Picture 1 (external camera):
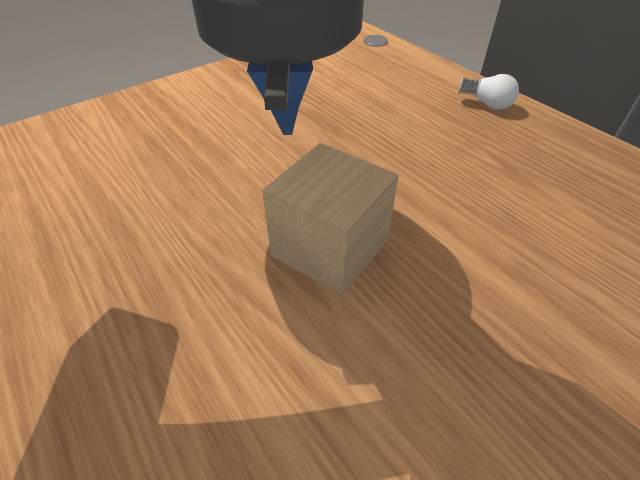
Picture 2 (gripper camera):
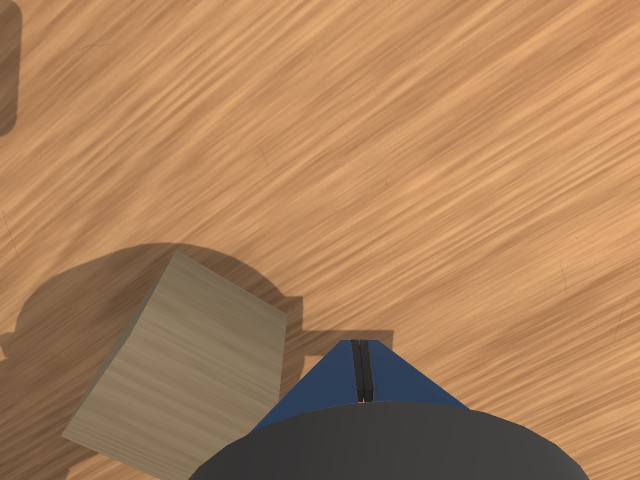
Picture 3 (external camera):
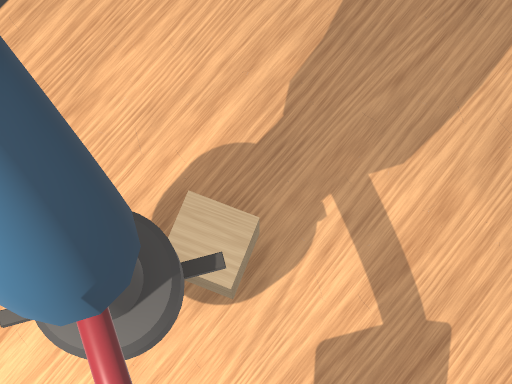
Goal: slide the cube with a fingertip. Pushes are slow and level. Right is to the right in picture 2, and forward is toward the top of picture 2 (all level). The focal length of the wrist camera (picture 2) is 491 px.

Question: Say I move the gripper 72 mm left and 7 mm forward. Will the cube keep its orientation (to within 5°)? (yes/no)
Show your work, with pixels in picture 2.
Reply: The push goes from [358, 345] to [97, 326].
In picture 2, it goes mostly left.
The center of mass is at [186, 368]. Projected to the push's height, it's at [173, 404].
The push's line passes above the center of mass.
Pushing left, above the center of mass, turns it counterclockwise.
Answer: no

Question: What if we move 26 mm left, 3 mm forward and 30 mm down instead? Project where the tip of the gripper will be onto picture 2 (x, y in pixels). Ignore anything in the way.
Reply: [273, 278]

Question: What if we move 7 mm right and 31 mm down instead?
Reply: [372, 285]

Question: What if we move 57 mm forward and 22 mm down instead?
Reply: [361, 121]

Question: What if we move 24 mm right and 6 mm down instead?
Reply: [439, 331]

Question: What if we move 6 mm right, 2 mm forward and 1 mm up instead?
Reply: [380, 344]

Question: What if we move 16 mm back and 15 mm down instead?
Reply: [353, 354]
